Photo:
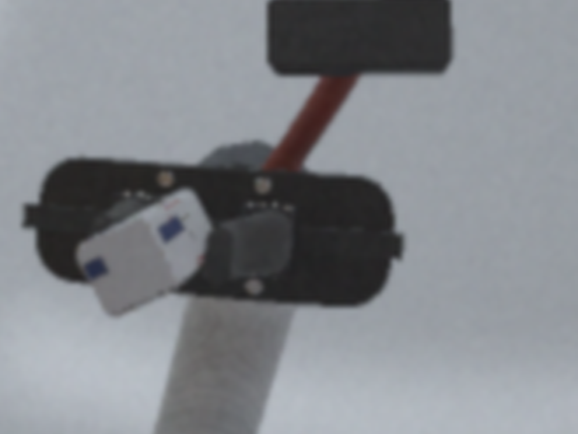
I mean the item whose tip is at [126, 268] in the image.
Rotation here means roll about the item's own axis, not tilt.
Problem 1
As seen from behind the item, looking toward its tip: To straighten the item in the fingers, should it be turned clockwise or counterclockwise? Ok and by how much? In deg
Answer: counterclockwise, 31 degrees
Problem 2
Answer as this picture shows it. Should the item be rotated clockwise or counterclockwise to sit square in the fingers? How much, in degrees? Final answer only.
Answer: clockwise, 31 degrees
